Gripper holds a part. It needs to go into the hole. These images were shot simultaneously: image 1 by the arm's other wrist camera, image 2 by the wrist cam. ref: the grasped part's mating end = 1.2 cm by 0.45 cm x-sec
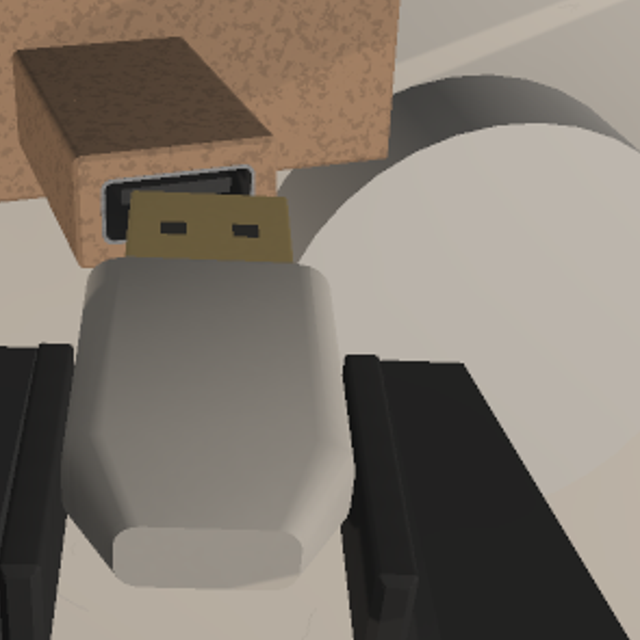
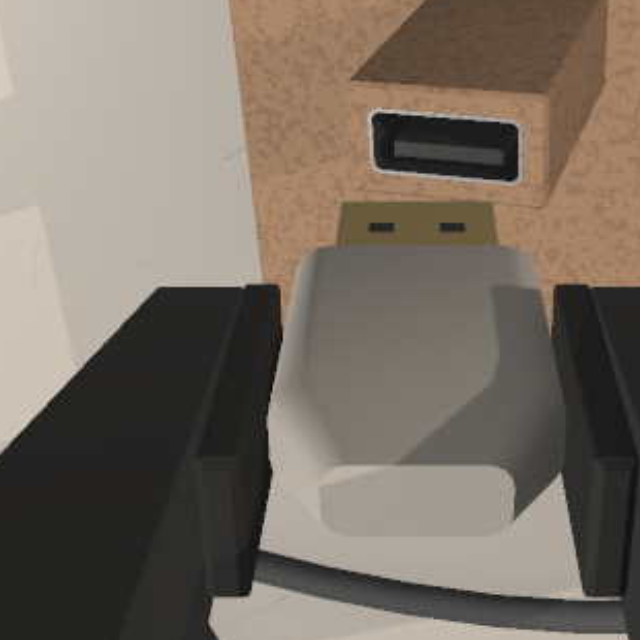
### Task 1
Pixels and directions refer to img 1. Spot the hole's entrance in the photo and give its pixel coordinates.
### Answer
(179,204)
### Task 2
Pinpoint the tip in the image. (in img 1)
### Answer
(208,217)
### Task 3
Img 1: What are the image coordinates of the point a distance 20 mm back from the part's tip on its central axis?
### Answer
(207,369)
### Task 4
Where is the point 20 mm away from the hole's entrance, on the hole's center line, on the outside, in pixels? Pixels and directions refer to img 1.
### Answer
(255,315)
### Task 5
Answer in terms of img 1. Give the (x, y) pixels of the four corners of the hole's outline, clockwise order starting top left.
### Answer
(104,183), (251,167), (250,223), (106,241)
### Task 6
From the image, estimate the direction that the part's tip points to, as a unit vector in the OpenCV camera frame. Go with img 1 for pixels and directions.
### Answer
[-0.02, -0.60, 0.80]
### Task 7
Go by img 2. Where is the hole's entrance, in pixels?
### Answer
(444,146)
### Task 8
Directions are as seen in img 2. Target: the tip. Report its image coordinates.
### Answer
(417,226)
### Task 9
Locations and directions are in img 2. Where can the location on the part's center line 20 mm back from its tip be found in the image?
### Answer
(417,344)
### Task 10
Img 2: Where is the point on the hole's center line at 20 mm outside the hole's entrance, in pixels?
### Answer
(368,257)
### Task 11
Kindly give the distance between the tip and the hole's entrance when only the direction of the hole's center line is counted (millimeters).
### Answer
9
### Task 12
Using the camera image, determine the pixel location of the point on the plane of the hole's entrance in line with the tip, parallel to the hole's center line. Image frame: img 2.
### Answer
(448,178)
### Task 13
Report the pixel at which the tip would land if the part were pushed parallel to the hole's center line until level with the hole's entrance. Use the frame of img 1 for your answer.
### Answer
(176,172)
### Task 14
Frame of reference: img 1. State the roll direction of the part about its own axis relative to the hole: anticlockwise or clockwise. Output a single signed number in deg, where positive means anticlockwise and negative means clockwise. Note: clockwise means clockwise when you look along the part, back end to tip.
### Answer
-2
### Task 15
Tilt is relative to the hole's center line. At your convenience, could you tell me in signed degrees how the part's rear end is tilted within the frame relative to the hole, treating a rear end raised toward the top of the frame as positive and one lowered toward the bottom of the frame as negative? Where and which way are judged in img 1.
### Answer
-4°
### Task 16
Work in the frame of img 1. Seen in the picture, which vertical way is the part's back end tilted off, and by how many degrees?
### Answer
Down, 4°
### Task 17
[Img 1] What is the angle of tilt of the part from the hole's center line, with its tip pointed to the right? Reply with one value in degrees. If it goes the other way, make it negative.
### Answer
17
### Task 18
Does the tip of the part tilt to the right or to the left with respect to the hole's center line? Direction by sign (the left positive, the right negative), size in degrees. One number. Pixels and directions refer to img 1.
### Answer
-17
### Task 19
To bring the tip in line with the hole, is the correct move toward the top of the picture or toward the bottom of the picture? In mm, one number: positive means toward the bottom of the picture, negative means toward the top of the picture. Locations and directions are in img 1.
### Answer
3
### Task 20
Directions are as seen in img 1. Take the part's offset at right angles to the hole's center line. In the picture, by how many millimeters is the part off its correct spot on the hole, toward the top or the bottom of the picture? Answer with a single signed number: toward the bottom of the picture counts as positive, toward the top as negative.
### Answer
-3 mm
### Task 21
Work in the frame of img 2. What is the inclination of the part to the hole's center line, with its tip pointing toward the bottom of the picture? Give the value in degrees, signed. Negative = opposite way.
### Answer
5
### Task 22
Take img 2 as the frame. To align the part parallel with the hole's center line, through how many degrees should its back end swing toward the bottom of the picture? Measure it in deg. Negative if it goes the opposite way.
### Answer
5
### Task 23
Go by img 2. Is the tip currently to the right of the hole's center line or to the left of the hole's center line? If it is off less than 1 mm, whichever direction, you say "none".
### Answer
none
